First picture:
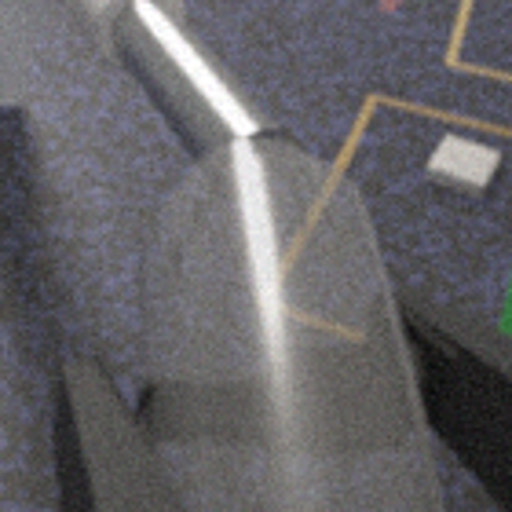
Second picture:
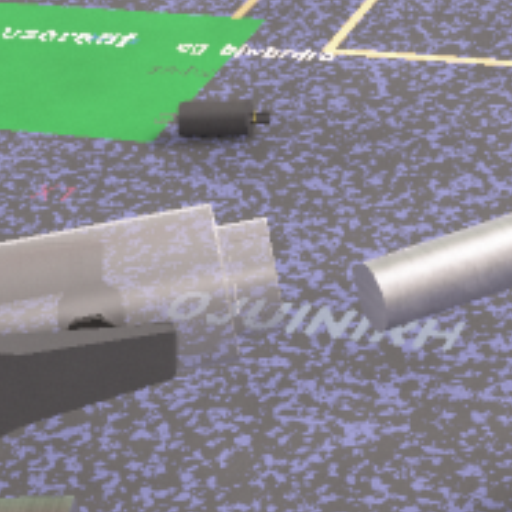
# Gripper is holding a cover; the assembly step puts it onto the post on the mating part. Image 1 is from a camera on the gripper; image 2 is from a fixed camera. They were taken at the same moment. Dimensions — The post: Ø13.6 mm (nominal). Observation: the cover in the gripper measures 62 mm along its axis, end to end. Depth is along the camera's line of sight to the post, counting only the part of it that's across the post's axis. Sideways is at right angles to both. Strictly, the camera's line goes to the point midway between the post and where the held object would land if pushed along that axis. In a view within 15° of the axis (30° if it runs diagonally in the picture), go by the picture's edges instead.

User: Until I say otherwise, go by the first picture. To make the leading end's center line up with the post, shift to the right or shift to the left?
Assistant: Right

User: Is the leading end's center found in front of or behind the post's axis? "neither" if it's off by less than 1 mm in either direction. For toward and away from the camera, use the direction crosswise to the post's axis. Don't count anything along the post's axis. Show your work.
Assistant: The first picture: leading end at (246, 199), post at (251, 166)
The second picture: leading end at (276, 272), post at (370, 298)
Let g be the gap along the axis, d the offset away from the first picture's camera, and s the offset to the right in the first picture
s ≈ -3.4 mm
In the first picture it looks 3.2 mm out along the axis: 0.73 g + 0.69 d + 0.01 s = 3.2
In the second picture it looks -10.1 mm across the axis (down is positive): 0.99 d - 0.16 s = -10.1
Solving: g = 14.6 mm, d = -10.8 mm
So: In front

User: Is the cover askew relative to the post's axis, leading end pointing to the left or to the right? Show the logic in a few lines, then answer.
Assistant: Leading end at (246, 199)
30 mm back along its center line: (269, 362)
If it were straight, that would be at (350, 344)
The difference has a component of 74.3 px to the left
At about 9.24 px/mm, that's 74.3 / 9.24 = 8.0 mm
Its rear end leans asin(8.0 / 30) = 15° that way, so its leading end points to the right
So: Right
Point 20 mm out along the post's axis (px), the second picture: (275, 330)
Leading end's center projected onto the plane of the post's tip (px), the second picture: (345, 250)
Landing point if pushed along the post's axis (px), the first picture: (204, 143)

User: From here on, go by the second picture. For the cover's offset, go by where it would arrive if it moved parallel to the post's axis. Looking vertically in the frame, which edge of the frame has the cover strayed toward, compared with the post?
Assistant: The top edge

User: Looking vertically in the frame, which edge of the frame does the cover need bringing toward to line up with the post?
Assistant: The bottom edge

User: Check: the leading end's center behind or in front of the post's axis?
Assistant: Behind

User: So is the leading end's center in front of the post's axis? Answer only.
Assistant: No
